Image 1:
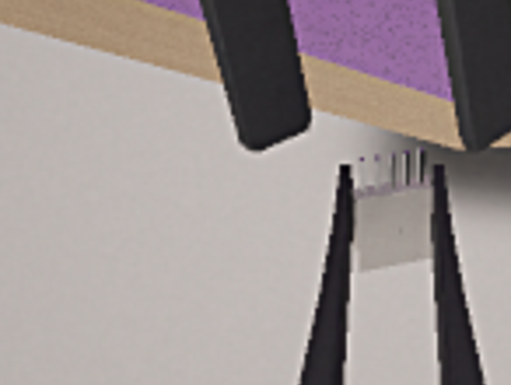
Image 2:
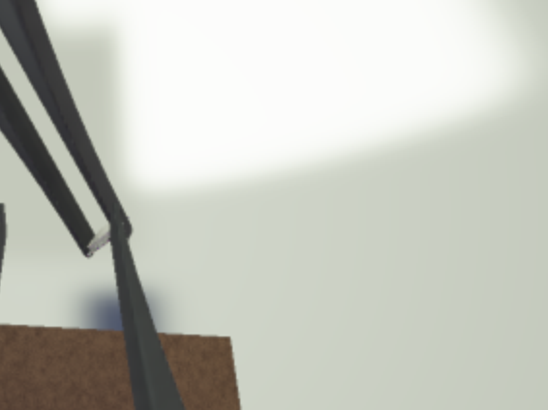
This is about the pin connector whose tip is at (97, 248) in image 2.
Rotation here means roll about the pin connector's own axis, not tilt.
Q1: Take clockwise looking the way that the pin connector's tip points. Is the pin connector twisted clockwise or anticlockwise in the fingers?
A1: Clockwise

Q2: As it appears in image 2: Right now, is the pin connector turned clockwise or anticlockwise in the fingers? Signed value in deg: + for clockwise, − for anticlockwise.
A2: -14

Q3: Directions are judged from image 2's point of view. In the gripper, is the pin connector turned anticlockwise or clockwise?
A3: Anticlockwise

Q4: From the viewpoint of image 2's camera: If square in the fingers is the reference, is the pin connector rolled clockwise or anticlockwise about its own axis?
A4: Anticlockwise
